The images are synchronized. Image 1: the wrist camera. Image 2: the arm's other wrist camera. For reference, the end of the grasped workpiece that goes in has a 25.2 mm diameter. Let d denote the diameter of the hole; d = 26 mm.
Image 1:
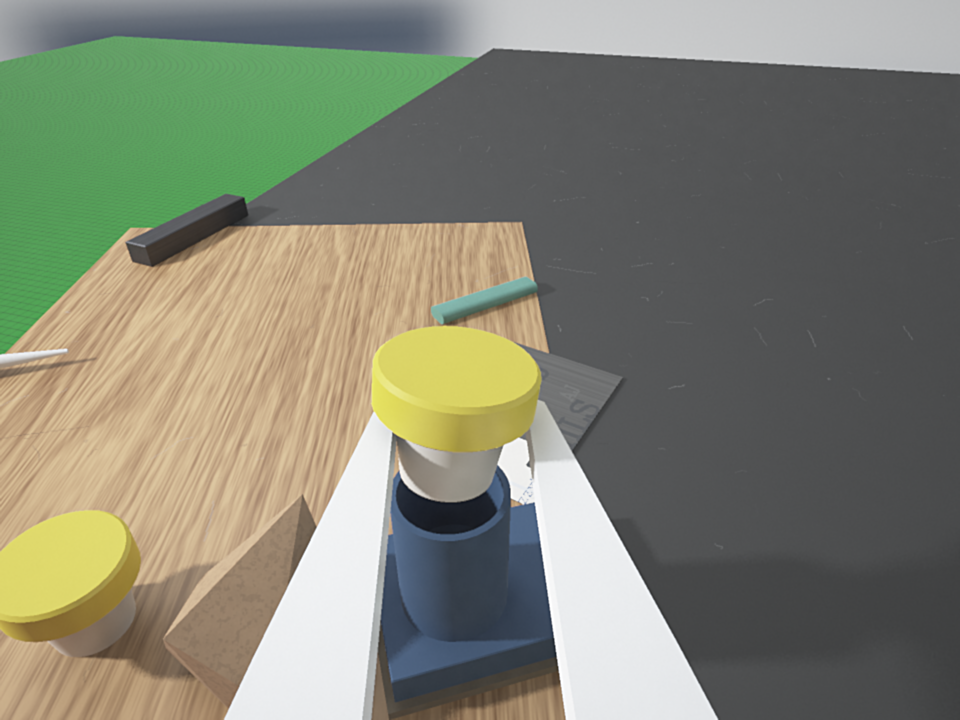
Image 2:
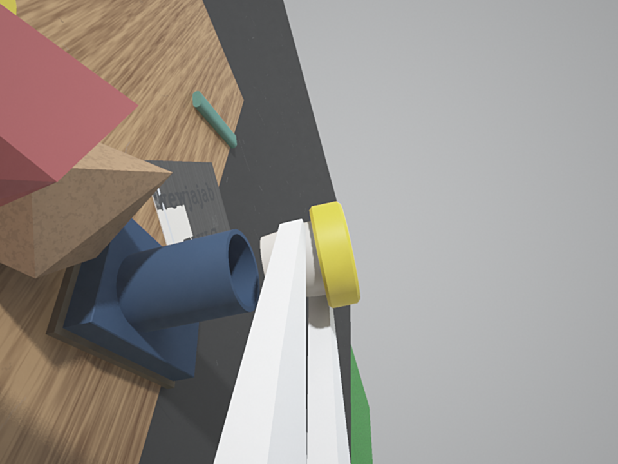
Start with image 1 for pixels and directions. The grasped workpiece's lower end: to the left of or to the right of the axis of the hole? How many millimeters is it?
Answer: 0.5 mm left
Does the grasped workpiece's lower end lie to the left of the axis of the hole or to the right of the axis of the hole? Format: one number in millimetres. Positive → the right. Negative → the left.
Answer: -0.5
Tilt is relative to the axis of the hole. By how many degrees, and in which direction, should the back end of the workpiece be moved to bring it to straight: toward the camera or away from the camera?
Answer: 6°, toward the camera
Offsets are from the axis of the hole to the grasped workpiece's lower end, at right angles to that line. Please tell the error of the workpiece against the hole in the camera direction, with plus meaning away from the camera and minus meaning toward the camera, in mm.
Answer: -2.0 mm
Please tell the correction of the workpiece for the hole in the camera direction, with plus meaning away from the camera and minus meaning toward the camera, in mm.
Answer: +2.0 mm
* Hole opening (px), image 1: [449, 491]
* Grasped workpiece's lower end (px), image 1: [446, 469]
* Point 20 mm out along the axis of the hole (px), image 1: [447, 429]
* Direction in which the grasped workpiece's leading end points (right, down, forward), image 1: [-0.11, 0.87, 0.49]
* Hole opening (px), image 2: [244, 269]
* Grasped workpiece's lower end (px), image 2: [268, 267]
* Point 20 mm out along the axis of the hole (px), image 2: [298, 258]
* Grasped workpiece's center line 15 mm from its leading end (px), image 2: [310, 259]
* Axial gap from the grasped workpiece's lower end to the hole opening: 9.3 mm
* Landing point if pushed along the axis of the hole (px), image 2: [243, 273]
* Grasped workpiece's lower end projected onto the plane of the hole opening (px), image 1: [448, 497]
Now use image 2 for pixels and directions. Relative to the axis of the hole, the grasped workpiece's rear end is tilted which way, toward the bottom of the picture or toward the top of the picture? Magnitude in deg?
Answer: 1° down
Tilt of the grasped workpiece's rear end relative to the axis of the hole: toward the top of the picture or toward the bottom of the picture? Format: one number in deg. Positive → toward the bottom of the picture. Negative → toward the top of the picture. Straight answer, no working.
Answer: 1
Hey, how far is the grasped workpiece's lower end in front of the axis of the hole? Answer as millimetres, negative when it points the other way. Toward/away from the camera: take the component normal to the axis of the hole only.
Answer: 1.7
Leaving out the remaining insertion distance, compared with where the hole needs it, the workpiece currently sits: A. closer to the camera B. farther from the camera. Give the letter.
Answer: A
